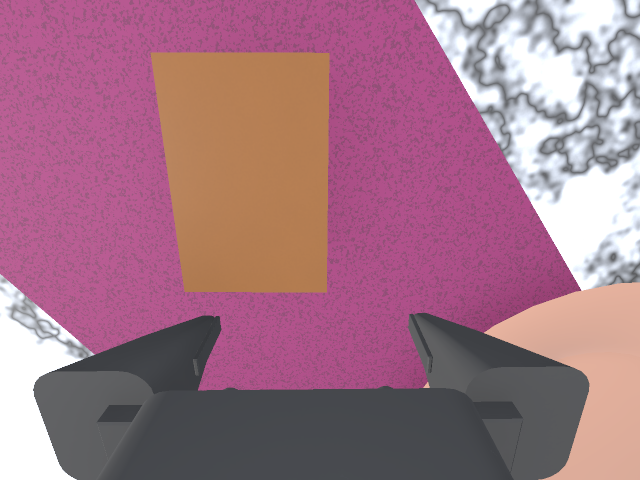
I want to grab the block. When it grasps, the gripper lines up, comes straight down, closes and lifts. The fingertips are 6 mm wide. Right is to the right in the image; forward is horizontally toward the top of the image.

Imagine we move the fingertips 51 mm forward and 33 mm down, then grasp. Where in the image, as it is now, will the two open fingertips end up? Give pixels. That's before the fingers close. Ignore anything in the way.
[229, 173] and [399, 170]

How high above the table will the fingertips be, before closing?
8 mm

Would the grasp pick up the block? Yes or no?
No

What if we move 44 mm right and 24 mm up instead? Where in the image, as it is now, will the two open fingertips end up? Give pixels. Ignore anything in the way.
[340, 365] and [567, 363]
